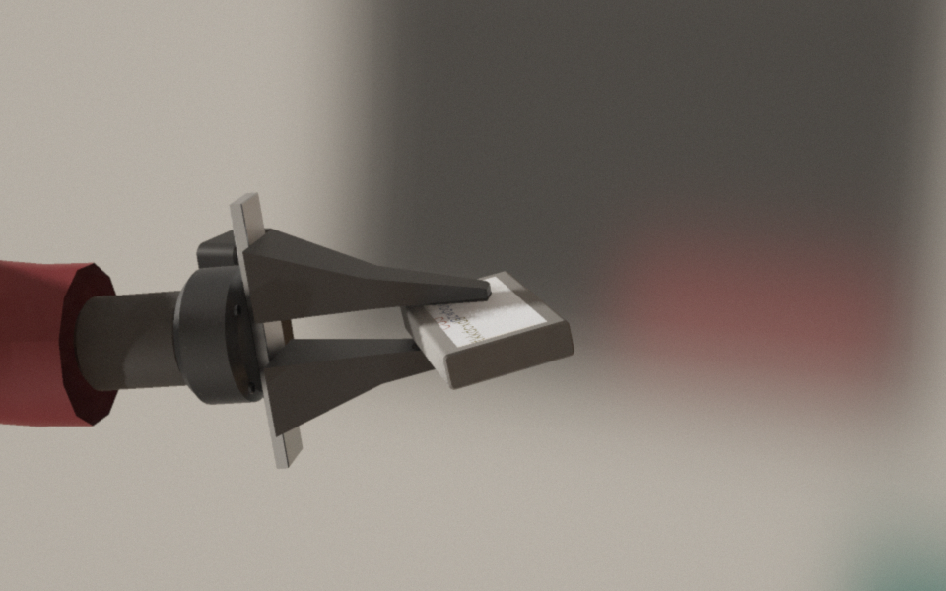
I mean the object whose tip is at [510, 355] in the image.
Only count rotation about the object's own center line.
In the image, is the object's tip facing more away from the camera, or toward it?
Toward
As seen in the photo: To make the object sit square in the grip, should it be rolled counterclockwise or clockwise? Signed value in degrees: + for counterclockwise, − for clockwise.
-5
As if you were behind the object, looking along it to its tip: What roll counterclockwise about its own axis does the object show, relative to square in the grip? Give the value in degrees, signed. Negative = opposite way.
-5
